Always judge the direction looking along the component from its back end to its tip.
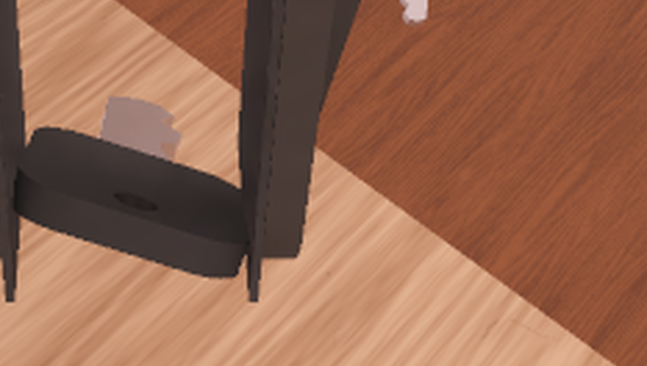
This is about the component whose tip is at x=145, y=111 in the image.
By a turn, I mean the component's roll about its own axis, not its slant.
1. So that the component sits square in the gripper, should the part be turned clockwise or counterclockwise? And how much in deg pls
counterclockwise, 18 degrees

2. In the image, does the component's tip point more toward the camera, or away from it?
away
